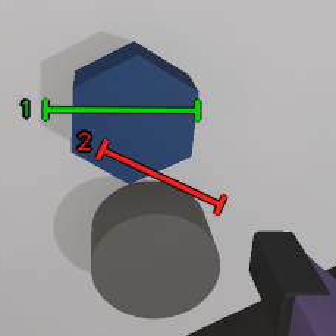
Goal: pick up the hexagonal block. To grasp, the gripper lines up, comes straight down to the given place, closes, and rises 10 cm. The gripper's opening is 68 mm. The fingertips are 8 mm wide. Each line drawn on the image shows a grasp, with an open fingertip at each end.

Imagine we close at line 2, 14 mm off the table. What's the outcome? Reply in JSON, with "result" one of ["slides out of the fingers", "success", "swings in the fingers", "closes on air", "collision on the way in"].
{"result": "collision on the way in"}
